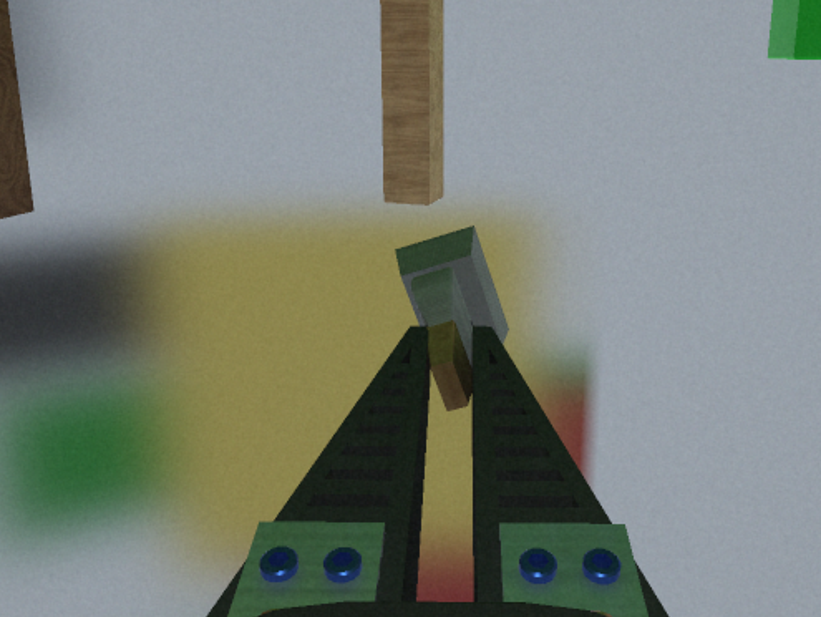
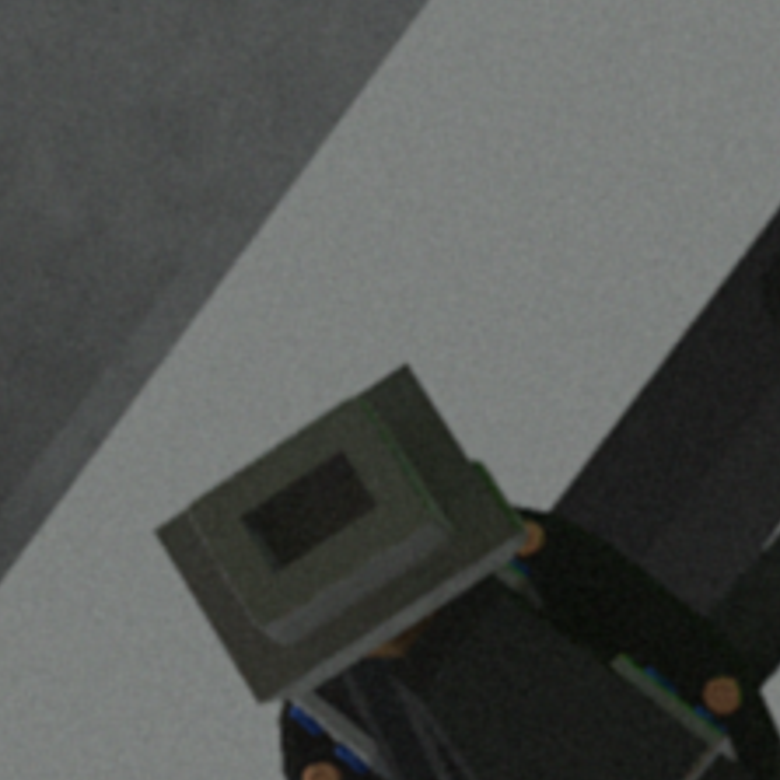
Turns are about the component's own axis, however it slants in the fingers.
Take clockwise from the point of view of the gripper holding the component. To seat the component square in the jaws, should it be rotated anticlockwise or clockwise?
Clockwise

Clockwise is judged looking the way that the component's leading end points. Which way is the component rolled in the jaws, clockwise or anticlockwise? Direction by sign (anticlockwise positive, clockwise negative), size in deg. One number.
18

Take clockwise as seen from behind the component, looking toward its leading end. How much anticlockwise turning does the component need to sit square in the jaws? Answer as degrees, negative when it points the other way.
-18

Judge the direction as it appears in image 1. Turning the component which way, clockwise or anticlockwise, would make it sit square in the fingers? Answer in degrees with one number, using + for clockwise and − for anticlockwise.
18
